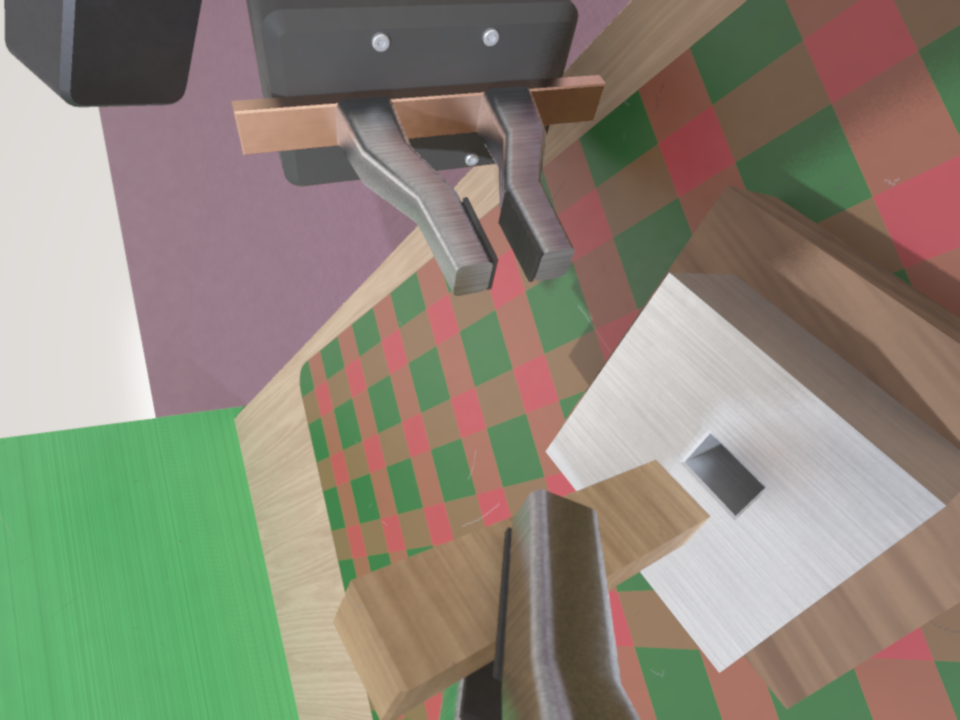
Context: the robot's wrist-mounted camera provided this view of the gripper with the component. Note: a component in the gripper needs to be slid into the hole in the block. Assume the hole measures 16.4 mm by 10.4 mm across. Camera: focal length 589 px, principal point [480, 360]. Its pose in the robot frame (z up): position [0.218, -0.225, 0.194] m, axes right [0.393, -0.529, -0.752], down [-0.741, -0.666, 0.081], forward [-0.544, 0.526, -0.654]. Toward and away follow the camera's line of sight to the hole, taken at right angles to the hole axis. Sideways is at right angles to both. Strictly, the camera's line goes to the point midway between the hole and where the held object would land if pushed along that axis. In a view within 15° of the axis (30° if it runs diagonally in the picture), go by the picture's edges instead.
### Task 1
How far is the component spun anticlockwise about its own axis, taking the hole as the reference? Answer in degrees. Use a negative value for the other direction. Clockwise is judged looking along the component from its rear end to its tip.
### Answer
1.3

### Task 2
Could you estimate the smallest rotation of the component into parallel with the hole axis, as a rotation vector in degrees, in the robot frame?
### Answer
[-1, 1, 0]

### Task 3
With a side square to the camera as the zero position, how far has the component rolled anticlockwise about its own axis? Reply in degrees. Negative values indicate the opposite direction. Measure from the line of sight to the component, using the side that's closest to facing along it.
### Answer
17.4

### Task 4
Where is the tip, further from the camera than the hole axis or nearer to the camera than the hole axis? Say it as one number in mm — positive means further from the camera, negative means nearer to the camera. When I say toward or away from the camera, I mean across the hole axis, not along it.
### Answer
3.5

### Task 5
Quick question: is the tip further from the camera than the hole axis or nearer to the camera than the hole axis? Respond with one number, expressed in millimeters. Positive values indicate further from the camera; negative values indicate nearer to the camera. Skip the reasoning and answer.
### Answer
3.5

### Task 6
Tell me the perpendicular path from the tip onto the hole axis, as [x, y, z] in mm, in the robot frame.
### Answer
[3.6, -0.3, 0.0]

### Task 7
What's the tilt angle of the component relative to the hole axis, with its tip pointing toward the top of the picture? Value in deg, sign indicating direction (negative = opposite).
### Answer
1.5

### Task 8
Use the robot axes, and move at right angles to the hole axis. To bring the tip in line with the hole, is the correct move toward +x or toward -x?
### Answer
+x

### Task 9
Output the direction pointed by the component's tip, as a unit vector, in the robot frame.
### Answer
[0.02, 0.02, -1.00]

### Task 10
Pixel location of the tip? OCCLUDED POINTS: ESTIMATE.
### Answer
[671, 500]

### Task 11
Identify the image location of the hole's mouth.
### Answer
[721, 474]

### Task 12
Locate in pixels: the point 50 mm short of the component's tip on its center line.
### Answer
[504, 583]

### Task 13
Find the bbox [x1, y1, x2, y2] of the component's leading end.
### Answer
[638, 463, 708, 539]

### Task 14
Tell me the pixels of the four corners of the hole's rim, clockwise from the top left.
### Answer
[709, 433], [764, 488], [734, 516], [683, 462]

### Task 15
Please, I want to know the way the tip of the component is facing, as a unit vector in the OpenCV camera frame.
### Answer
[0.75, -0.11, 0.66]

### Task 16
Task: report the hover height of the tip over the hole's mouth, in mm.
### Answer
17.1 mm

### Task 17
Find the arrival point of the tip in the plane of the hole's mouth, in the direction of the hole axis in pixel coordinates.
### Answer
[710, 483]

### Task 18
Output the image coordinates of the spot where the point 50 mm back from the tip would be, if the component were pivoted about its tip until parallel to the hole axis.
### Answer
[502, 575]
